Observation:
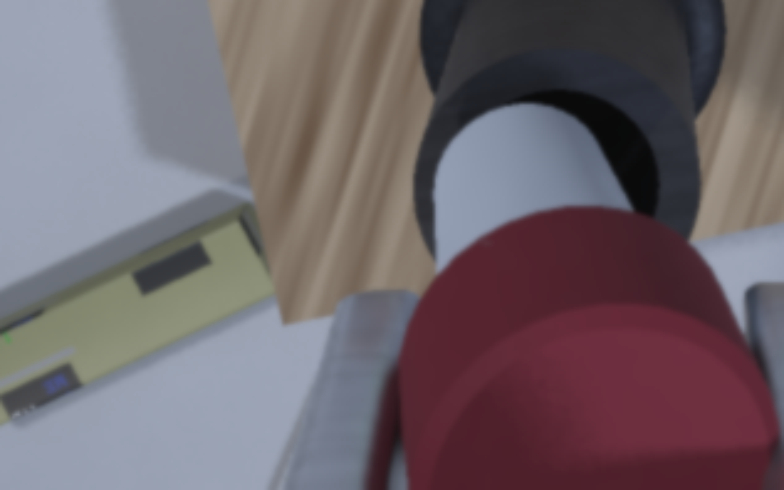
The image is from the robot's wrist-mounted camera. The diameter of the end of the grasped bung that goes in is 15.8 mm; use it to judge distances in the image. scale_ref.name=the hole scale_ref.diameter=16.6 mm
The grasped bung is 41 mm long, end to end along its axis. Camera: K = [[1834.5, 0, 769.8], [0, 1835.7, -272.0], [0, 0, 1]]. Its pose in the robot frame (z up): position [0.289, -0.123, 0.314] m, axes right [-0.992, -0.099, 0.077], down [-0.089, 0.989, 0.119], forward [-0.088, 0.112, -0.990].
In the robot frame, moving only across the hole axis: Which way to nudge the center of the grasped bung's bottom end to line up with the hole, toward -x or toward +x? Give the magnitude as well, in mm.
3 mm -x
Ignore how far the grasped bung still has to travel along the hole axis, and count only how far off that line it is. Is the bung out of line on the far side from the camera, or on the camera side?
On the camera side, 1 mm.
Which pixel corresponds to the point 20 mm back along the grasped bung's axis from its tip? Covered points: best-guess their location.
(555, 310)
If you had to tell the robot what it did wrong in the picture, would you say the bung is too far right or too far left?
I'd say it's too far left.
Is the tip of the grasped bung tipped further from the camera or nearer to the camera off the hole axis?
nearer
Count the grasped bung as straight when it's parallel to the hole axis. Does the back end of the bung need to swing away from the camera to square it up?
No
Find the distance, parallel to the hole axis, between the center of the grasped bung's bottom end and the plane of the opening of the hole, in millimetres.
3 mm
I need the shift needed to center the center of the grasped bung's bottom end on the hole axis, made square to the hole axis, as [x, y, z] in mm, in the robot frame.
[-2.9, 1.3, 0.0]
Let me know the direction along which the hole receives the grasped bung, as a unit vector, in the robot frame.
[0.00, 0.00, -1.00]
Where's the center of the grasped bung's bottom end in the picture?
(520, 184)
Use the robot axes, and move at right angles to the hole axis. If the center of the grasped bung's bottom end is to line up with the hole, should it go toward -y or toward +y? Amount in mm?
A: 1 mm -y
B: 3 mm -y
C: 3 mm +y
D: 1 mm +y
D
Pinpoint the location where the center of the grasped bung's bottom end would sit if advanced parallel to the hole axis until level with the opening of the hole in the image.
(523, 169)
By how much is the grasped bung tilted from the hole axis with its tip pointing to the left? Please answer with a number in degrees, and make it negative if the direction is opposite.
10.5
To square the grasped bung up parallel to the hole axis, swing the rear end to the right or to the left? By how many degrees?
10.5° left
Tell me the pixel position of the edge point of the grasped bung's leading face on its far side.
(509, 263)
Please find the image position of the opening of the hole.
(558, 187)
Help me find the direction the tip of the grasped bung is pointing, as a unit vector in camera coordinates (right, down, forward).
[-0.25, -0.20, 0.95]
